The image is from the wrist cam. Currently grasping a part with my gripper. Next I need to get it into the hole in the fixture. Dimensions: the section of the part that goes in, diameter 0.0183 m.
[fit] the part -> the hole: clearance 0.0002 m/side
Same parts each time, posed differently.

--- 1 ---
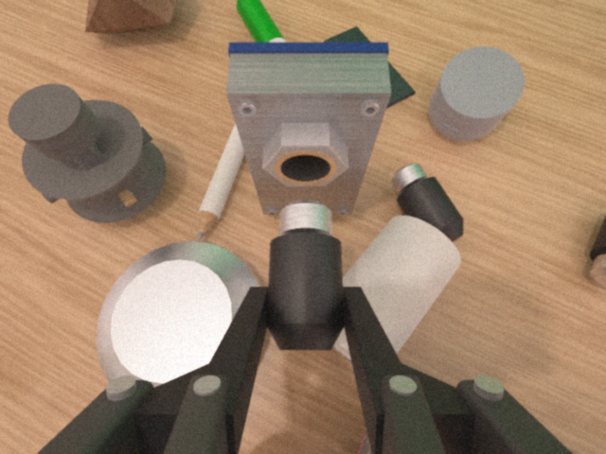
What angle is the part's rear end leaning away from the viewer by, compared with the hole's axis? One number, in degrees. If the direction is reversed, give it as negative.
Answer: 0

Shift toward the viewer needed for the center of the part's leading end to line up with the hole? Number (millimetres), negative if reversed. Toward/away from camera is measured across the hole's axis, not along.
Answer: -0.2
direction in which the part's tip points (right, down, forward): [0.00, -0.94, 0.34]

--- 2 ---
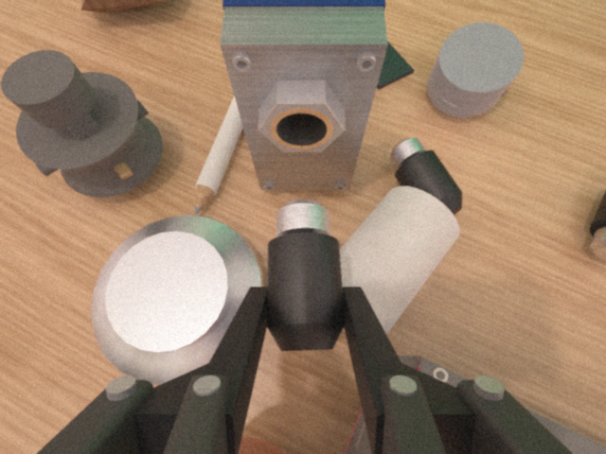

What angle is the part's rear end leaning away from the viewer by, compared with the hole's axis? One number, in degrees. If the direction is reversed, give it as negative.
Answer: 0

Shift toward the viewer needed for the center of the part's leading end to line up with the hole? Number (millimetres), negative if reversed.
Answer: 5.8
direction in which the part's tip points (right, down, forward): [-0.03, -0.94, 0.34]

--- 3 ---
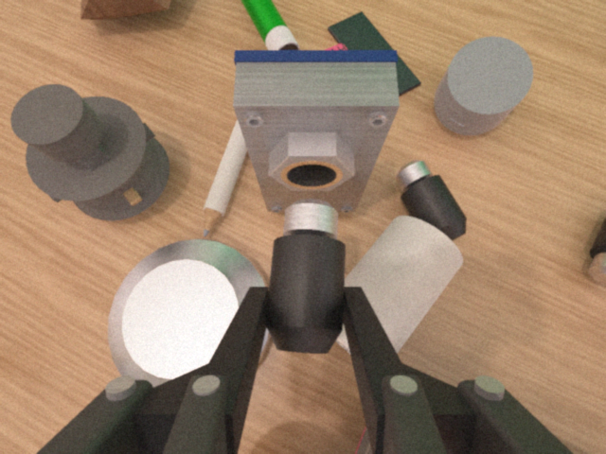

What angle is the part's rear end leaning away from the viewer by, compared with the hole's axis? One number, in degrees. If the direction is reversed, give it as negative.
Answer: 0

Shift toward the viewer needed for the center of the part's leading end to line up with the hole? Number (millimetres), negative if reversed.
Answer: -4.6
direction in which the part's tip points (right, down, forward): [0.07, -0.96, 0.28]

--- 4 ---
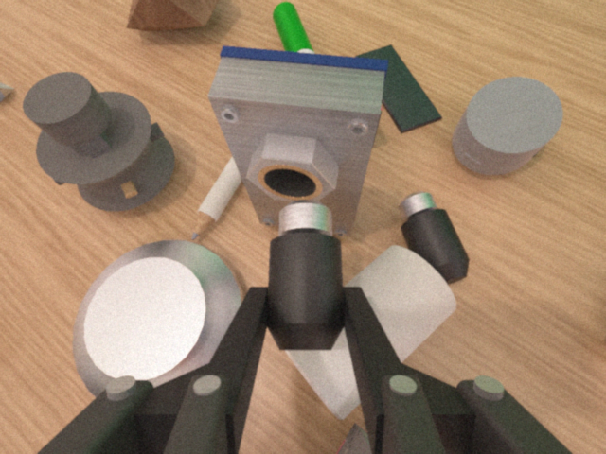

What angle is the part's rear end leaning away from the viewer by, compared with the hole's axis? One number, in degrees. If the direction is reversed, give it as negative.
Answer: 1

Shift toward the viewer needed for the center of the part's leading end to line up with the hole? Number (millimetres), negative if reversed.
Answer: 3.0
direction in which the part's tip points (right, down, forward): [0.00, -0.94, 0.34]

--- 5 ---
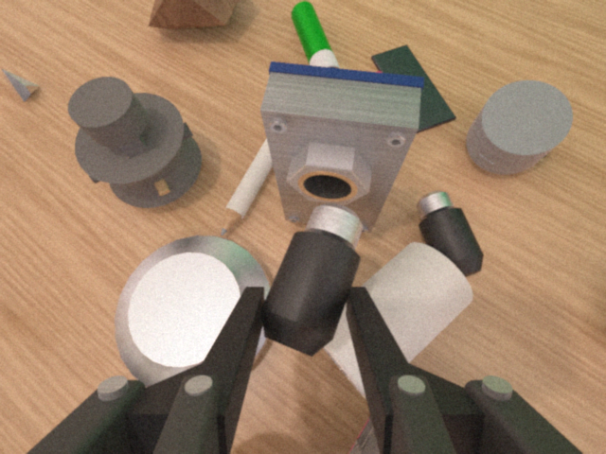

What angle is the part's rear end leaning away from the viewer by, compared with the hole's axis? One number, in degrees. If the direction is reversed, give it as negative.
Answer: 0

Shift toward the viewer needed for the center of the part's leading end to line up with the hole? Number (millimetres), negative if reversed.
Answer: -6.2
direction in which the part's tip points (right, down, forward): [0.37, -0.88, 0.31]
